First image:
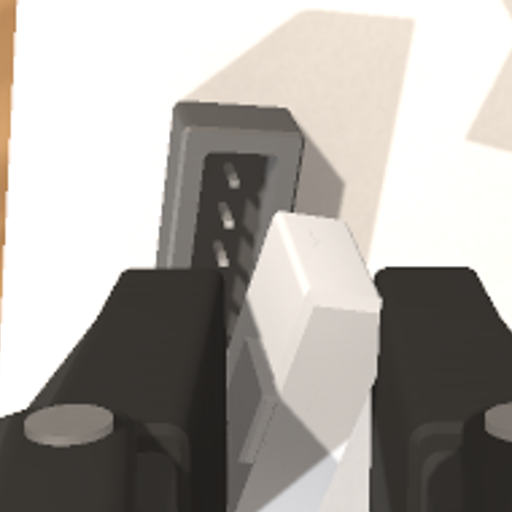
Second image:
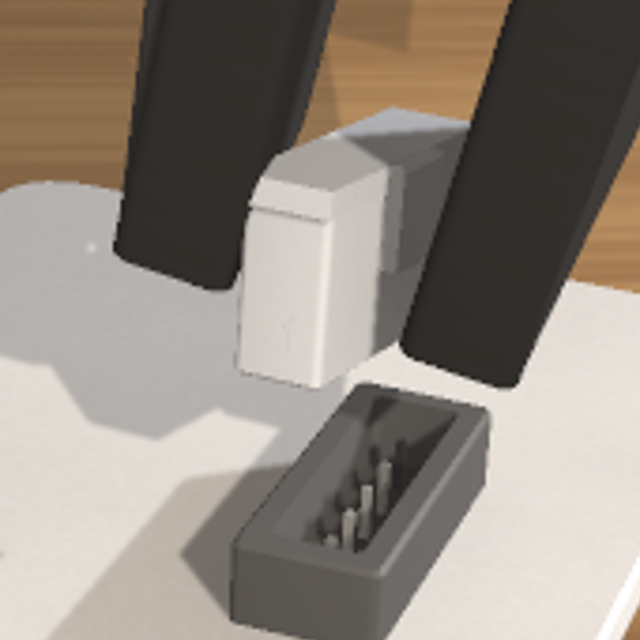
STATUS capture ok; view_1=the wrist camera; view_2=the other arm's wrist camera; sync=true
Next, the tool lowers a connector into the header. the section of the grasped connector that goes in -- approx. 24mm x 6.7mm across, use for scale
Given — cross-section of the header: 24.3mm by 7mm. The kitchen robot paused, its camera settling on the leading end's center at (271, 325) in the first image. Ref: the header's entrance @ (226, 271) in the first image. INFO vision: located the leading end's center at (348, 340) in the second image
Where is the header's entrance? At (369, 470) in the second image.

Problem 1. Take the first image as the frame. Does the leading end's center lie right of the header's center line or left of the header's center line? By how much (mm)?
right, 2.1 mm

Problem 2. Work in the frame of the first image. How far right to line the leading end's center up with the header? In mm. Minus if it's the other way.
-2.1

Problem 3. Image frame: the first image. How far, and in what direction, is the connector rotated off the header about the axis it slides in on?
7 degrees clockwise

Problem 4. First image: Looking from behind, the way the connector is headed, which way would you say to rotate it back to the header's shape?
Counterclockwise.

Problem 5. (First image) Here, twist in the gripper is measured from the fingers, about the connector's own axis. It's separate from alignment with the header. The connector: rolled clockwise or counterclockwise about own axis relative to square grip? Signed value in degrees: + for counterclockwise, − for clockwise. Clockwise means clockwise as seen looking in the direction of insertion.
-18

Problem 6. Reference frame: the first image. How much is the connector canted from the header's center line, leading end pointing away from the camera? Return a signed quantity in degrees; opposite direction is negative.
-7

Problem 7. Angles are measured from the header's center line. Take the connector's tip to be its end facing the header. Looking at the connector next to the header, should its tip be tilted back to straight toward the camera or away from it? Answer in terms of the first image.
Its tip should be tilted back away from the camera.

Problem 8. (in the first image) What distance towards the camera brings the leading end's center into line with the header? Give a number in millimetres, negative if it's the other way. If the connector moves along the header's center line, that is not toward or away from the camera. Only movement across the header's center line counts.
0.9
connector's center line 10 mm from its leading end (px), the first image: (295, 400)
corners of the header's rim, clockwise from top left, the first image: (205, 151), (280, 155), (245, 378), (176, 378)
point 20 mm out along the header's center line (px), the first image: (267, 386)
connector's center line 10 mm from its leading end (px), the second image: (359, 206)
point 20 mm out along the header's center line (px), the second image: (388, 221)
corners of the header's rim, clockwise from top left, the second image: (375, 394), (460, 412), (362, 554), (268, 533)
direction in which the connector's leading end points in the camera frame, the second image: [-0.09, 0.90, 0.42]
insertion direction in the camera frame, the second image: [-0.07, 0.84, 0.53]
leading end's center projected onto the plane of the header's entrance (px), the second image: (339, 464)
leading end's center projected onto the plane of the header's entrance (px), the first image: (250, 271)
